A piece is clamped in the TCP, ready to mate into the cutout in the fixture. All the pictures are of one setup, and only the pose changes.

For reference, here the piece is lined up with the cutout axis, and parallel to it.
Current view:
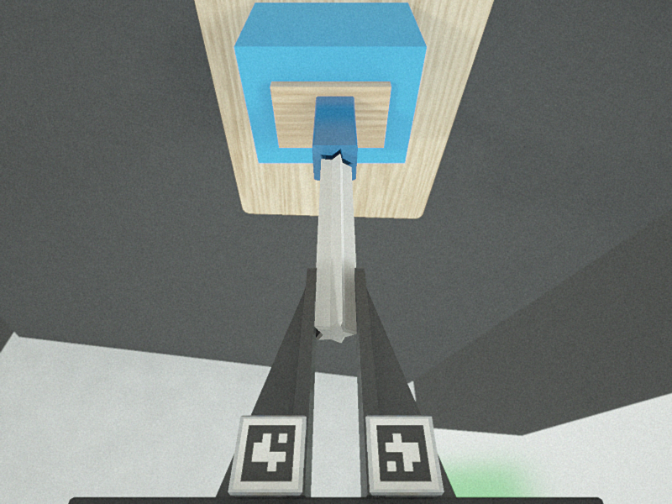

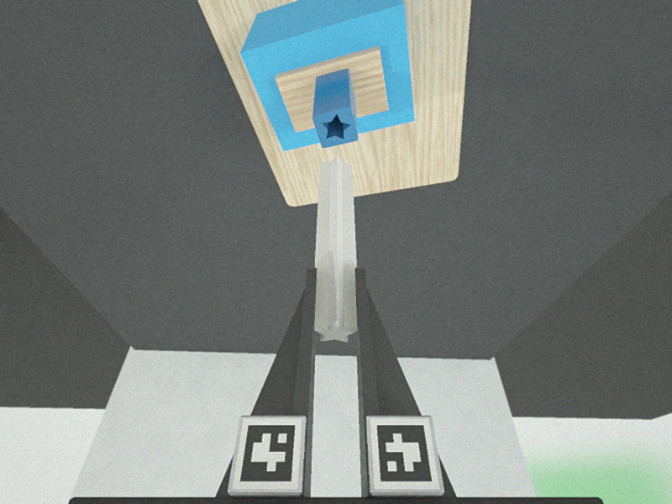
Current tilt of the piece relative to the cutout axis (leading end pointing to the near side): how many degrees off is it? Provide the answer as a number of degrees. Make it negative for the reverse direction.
-0.2
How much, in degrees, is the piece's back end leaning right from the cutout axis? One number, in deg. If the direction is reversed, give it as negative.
-0.1
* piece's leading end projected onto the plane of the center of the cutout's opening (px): (335, 128)
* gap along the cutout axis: 36.8 mm

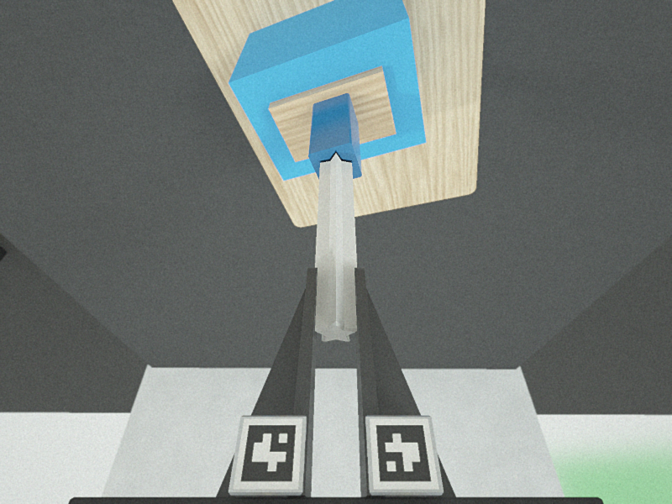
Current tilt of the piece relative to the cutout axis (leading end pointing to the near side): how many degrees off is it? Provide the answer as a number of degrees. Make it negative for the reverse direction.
-0.2
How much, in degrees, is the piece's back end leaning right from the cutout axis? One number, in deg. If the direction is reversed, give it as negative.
0.1
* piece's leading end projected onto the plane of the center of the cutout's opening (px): (336, 166)
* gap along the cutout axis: 0.2 mm

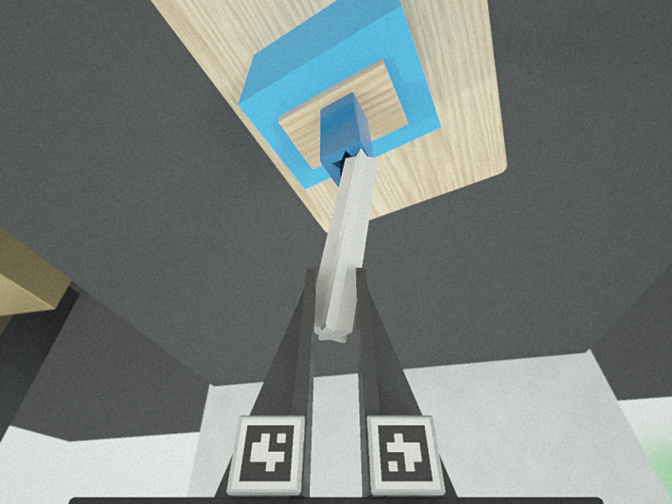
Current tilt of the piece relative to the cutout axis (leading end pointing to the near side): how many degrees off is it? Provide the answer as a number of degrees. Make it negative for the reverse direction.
2.2
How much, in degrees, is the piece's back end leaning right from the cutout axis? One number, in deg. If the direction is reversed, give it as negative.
-11.6
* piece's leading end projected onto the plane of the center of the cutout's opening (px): (362, 160)
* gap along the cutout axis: 1.4 mm
